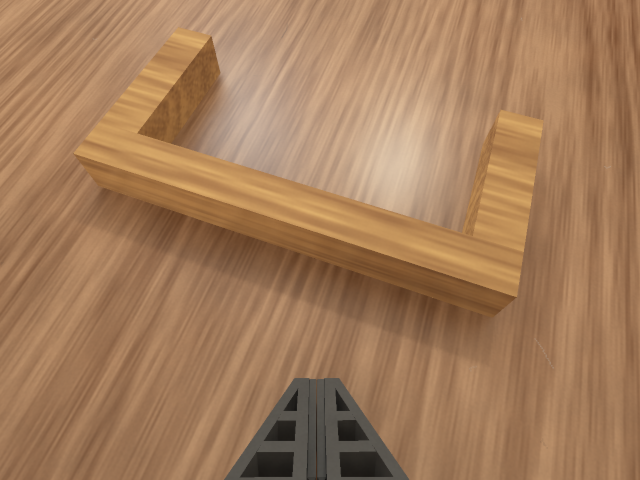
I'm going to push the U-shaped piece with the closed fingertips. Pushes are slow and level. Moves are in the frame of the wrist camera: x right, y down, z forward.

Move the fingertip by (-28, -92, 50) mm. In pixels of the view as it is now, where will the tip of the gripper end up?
(244, 100)

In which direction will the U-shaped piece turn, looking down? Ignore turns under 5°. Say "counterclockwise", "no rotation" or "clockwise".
clockwise

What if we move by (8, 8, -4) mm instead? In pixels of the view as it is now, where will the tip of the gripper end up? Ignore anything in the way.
(346, 426)

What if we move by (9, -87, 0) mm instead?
(351, 58)
